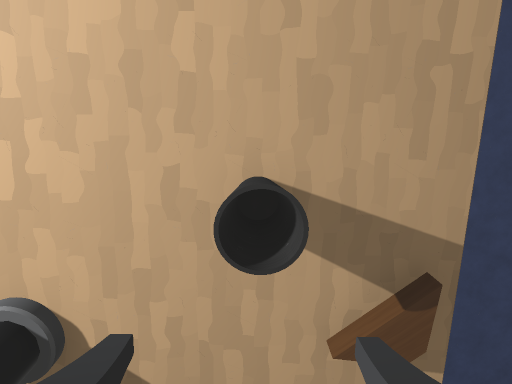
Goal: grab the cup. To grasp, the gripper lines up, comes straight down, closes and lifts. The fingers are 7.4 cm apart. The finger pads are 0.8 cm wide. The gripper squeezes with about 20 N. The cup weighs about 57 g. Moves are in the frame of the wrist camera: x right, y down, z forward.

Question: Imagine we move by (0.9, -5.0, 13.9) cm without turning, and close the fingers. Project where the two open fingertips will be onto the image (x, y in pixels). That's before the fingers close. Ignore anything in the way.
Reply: (213, 192) and (311, 194)

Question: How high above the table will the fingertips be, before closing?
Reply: 7.2 cm

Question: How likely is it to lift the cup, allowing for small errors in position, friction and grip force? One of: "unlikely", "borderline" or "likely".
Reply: borderline
